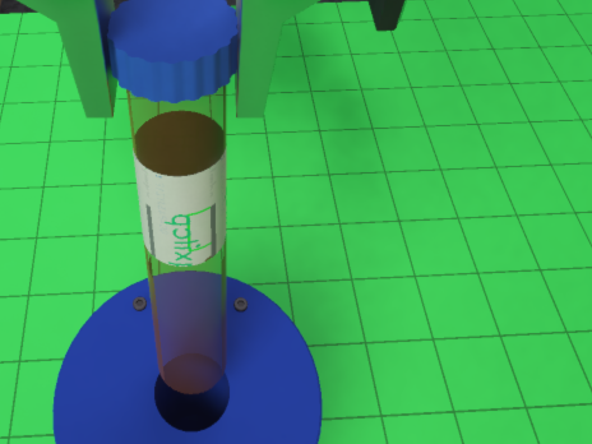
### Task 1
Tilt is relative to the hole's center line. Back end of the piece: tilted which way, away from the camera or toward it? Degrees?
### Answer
Away from the camera, 7.1°

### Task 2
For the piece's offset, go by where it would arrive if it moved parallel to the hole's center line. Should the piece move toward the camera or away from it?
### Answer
toward

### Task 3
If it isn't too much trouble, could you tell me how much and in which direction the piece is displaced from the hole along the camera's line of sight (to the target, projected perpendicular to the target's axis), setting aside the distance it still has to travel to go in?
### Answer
4.8 mm away from the camera

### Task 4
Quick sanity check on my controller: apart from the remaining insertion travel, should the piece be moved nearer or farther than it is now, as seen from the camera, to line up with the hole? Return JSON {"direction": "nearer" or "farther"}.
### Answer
{"direction": "nearer"}
